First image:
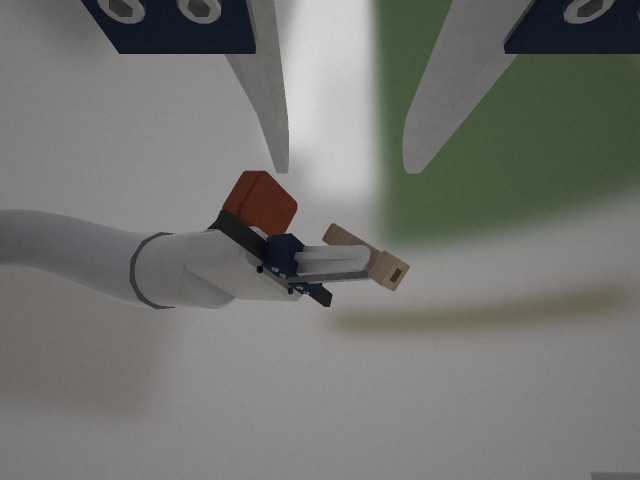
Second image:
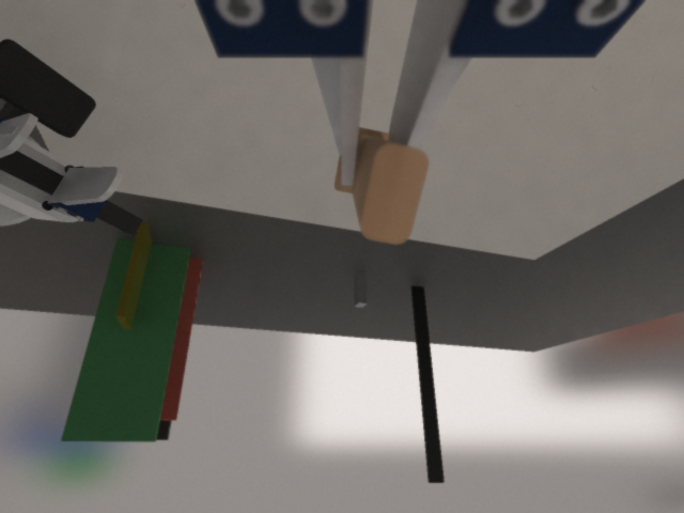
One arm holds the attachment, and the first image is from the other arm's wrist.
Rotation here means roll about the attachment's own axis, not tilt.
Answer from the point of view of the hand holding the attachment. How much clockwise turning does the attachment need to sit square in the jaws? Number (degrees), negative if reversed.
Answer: -11
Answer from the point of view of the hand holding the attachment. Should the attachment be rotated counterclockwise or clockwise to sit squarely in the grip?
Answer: Counterclockwise
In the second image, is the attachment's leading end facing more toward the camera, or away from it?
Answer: Away
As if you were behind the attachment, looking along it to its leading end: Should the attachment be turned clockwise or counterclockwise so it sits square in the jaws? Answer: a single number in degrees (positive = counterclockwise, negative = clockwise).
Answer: 11
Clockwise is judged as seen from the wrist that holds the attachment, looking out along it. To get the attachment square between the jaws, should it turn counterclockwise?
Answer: Yes
